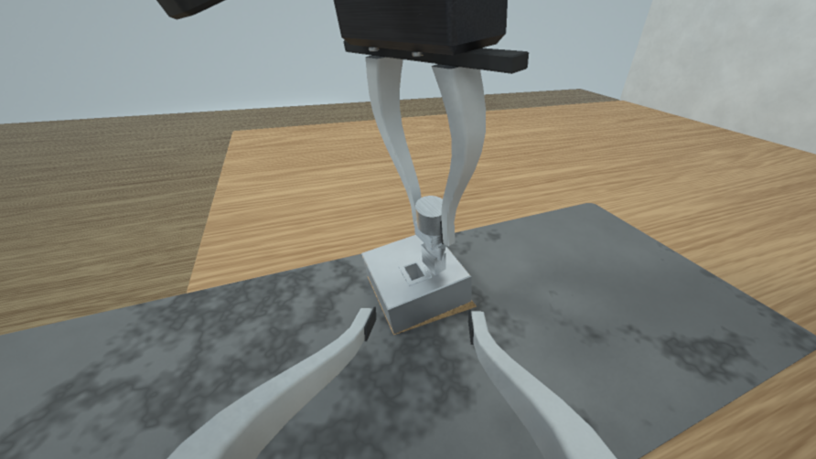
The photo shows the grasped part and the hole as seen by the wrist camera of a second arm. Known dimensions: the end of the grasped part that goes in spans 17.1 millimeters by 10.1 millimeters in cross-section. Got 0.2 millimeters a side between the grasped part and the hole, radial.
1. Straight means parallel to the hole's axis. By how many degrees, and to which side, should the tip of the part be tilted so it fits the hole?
2° to the right
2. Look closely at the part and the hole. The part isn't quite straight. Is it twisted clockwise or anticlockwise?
anticlockwise
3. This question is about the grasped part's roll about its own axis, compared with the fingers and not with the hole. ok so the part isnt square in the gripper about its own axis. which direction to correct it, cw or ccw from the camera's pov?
ccw
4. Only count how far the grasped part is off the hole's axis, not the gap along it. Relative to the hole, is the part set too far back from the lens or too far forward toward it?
Too far forward toward the lens, 5.2 mm.
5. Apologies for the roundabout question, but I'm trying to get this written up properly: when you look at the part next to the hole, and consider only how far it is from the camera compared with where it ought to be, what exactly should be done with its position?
Move it farther from the camera
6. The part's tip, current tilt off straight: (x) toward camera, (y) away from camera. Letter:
y
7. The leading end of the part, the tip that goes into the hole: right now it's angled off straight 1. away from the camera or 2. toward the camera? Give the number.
1
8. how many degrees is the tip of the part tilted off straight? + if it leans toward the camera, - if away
-9°
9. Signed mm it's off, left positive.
-15.8 mm
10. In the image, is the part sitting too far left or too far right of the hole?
Right
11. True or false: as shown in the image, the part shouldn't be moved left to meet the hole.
False
